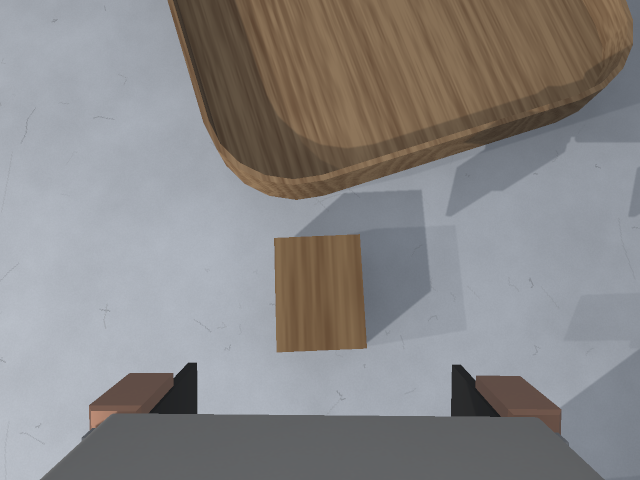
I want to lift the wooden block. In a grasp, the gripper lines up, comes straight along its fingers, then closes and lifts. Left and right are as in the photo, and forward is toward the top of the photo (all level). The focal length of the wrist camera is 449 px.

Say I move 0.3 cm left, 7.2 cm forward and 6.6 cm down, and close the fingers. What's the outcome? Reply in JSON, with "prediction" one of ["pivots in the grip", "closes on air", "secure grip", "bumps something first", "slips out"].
{"prediction": "secure grip"}
